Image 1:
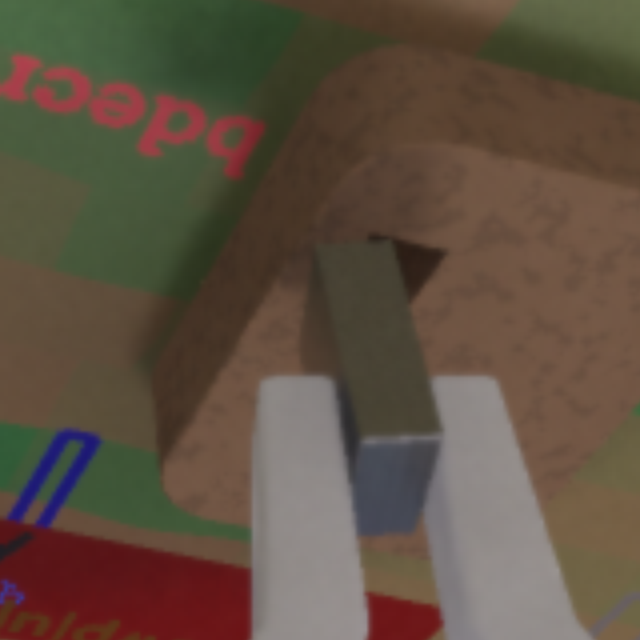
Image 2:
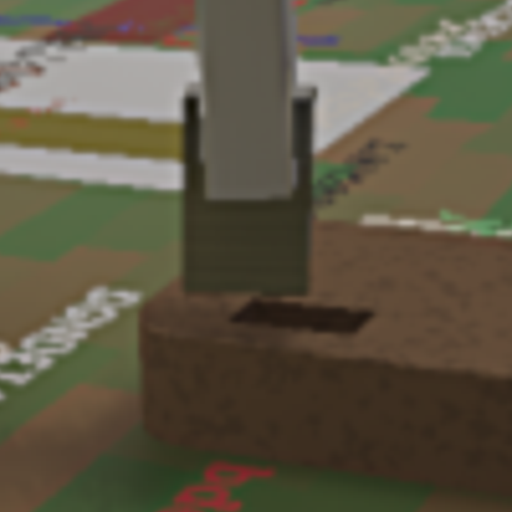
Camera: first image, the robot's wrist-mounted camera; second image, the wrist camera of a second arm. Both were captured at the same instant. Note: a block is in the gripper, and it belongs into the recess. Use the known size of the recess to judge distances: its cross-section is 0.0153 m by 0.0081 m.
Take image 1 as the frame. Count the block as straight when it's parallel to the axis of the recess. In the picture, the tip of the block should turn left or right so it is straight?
right
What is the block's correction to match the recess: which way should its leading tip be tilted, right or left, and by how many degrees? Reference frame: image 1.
Right, 2 degrees
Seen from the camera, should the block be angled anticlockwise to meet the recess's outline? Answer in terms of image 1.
No
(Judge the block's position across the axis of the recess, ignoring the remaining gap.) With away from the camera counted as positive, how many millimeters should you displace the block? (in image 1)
6.9 mm
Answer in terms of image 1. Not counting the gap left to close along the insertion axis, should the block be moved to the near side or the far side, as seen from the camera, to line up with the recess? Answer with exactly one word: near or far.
far
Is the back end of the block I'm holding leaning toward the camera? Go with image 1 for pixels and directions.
No.
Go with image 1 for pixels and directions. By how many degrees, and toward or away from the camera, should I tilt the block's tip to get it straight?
3 degrees, away from the camera.
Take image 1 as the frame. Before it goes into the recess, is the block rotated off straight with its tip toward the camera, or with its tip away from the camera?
It's rotated with its tip toward the camera.
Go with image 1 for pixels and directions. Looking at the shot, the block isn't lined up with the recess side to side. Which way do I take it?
Right
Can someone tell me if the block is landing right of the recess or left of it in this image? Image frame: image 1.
It's landing left of it.
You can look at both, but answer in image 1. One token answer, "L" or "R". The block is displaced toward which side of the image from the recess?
L
